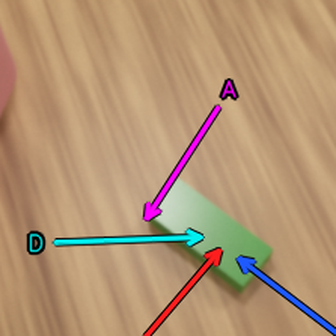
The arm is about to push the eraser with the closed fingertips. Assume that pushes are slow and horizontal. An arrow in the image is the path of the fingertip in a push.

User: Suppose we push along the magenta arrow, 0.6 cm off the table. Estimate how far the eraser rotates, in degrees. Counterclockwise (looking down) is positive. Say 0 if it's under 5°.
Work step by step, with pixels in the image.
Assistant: The push goes from (218, 107) to (146, 218).
In the image, it goes mostly down.
The center of mass is at (209, 235).
The push's line passes left of the center of mass.
Pushing down, left of the center of mass, turns it counterclockwise.
Answer: 38
